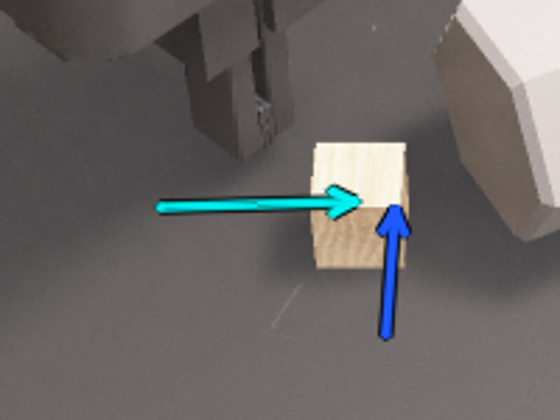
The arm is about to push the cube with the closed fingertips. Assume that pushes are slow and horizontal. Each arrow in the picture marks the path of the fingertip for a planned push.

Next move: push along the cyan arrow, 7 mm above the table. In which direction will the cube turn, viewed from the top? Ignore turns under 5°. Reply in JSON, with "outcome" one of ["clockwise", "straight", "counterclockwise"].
{"outcome": "clockwise"}

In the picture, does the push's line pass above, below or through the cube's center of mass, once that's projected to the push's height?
Above it

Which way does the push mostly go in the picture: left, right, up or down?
right

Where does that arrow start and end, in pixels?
From [160, 207] to [354, 201]
